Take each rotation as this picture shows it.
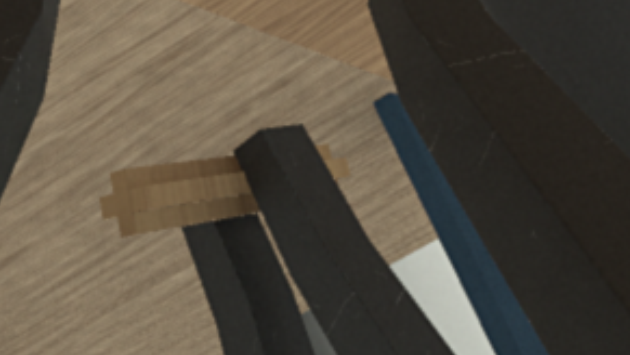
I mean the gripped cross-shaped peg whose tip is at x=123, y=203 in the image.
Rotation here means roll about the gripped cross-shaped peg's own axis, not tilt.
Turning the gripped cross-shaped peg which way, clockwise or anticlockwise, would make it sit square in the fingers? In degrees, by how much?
17 degrees anticlockwise
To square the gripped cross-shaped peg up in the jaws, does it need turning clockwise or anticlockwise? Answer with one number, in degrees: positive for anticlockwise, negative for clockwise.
17
